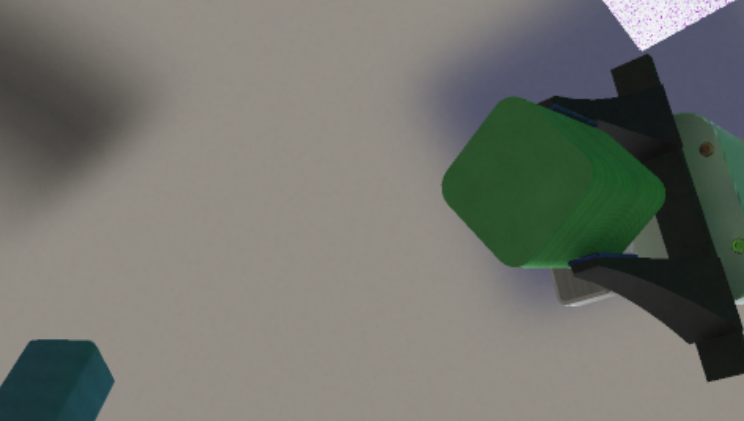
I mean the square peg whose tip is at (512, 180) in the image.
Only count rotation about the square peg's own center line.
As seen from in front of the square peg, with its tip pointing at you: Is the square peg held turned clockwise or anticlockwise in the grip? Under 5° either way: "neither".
Anticlockwise
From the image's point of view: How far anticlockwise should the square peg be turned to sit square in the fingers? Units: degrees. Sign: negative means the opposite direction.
-31
